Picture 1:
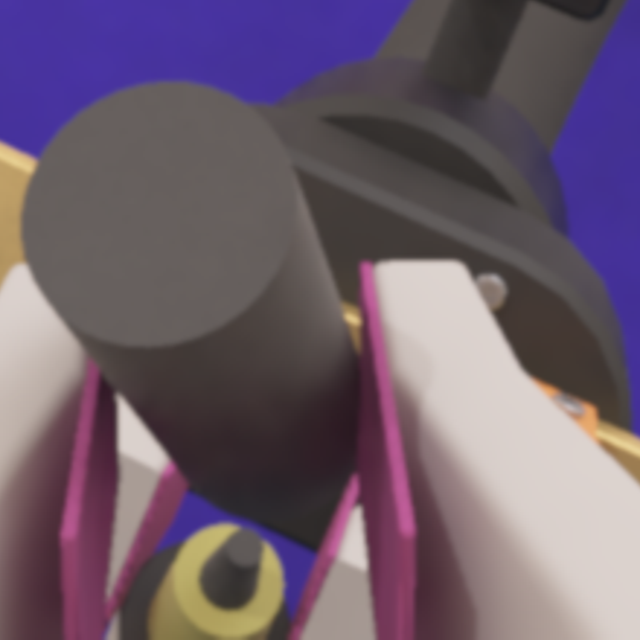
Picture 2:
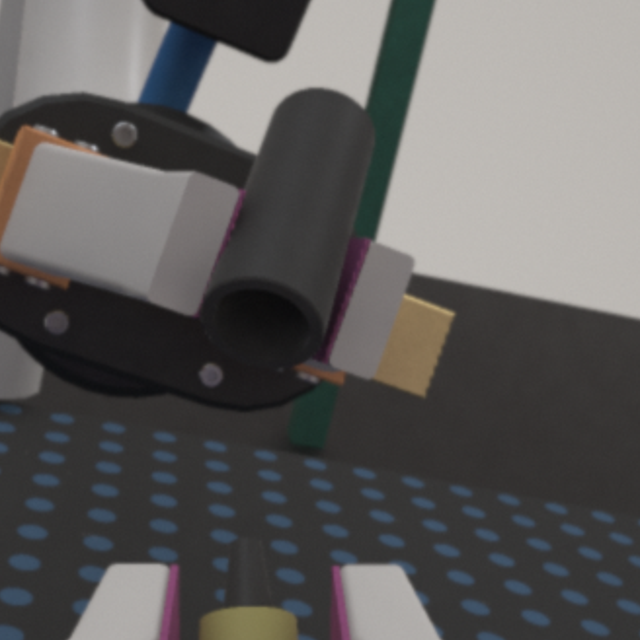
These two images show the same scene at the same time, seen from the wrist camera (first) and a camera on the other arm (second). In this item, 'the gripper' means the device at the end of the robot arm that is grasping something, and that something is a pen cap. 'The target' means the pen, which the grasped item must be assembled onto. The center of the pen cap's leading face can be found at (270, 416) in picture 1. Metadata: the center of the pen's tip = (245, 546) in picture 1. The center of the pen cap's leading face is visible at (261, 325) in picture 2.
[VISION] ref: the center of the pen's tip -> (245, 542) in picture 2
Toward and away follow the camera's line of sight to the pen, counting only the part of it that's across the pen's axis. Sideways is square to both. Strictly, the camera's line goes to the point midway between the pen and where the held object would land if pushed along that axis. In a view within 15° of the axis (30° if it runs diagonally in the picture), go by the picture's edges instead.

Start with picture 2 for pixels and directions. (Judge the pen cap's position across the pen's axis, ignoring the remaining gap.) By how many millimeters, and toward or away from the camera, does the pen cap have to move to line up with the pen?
1.8 mm toward the camera.

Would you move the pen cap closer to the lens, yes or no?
Yes

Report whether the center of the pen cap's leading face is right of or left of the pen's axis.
right

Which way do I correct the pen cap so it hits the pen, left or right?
left

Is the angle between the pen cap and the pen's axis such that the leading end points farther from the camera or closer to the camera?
closer

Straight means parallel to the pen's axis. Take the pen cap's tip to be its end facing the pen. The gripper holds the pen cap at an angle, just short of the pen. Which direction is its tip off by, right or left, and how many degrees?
Left, 14 degrees

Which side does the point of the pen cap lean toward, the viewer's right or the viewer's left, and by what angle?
The viewer's left, 14°
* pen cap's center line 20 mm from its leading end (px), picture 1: (228, 338)
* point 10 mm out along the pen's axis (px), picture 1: (265, 507)
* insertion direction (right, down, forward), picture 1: [-0.19, 0.62, 0.76]
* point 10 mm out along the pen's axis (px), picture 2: (242, 464)
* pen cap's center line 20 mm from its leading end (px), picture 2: (291, 230)
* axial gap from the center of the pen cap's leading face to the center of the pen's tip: 30.5 mm
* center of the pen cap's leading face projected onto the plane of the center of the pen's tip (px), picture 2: (270, 547)
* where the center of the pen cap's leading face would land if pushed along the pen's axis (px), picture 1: (209, 549)
